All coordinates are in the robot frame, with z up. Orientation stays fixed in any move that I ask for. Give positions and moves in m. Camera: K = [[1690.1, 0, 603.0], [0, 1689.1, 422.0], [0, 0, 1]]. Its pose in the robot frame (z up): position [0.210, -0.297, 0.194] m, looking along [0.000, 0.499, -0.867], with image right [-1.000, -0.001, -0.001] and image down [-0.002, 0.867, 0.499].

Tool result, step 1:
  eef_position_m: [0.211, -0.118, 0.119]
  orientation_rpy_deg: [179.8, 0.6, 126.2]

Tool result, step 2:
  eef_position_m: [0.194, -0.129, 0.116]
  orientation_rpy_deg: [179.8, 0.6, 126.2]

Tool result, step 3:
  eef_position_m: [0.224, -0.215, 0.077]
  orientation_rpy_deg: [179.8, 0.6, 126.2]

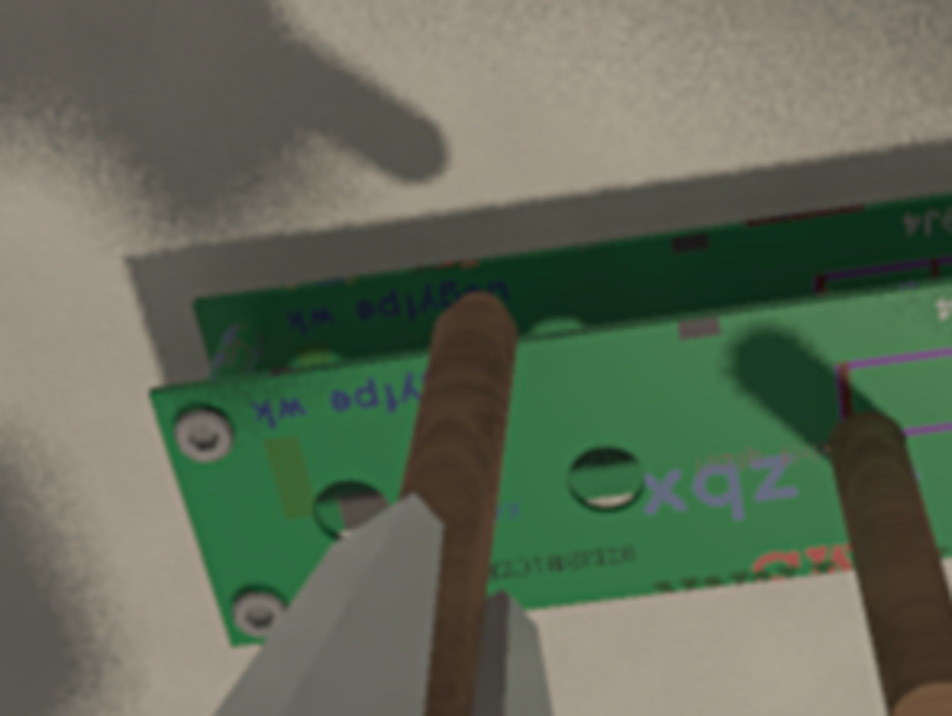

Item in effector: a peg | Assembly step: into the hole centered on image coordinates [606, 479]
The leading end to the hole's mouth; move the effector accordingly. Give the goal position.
[0.210, -0.192, 0.073]

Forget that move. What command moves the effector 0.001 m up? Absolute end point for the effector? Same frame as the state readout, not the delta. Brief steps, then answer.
Now at [0.224, -0.215, 0.077]
Move by [0.000, 0.000, 0.001]
x: 0.224 + 0.000 = 0.224
y: -0.215 + 0.000 = -0.215
z: 0.077 + 0.001 = 0.078
=> [0.224, -0.215, 0.078]
